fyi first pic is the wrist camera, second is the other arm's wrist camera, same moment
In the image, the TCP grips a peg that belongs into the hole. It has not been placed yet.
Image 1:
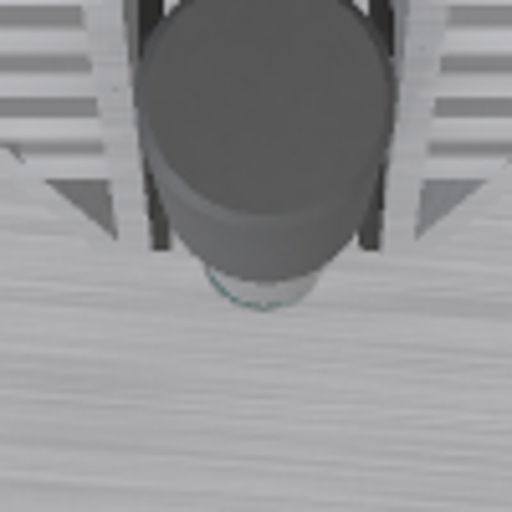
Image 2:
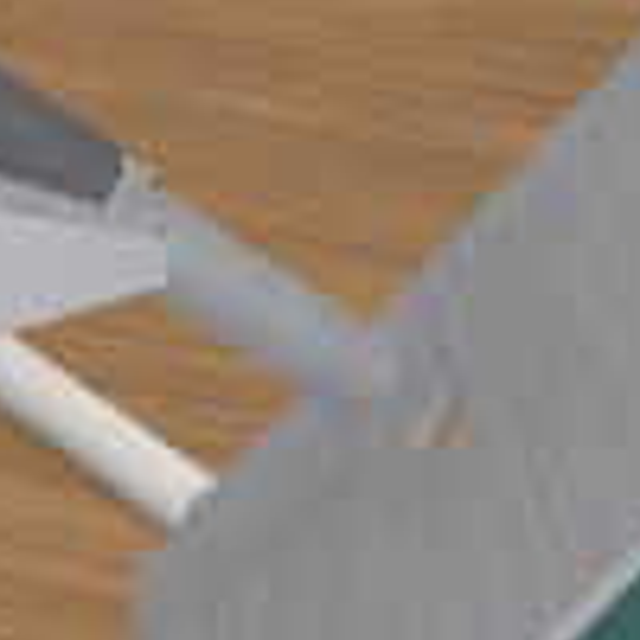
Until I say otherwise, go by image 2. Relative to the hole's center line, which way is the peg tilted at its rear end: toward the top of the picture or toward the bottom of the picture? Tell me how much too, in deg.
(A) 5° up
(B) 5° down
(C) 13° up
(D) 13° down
B
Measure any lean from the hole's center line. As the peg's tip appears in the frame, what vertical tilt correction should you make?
Tip tilted down
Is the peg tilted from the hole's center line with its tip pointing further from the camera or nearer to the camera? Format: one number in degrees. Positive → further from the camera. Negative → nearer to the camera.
0
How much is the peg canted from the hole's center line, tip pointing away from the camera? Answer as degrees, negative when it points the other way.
0
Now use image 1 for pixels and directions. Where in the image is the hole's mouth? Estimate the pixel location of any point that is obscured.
[264, 247]
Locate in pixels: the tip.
[265, 244]
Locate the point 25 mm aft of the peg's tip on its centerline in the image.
[265, 192]
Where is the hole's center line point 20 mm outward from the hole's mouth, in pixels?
[269, 238]
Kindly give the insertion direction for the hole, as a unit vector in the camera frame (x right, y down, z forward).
[-0.02, 0.00, 1.00]
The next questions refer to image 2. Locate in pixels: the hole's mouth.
[435, 428]
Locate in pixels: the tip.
[374, 382]
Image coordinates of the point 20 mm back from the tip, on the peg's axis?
[189, 264]
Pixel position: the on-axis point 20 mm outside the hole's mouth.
[264, 297]
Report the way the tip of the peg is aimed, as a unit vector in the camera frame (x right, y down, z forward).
[0.81, 0.52, 0.28]
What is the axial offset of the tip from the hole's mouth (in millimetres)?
7.2 mm
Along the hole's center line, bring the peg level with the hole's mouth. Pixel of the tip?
[435, 429]
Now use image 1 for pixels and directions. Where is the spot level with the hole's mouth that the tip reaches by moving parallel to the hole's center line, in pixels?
[264, 247]
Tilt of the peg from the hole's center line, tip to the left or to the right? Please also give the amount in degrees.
Right, 1°
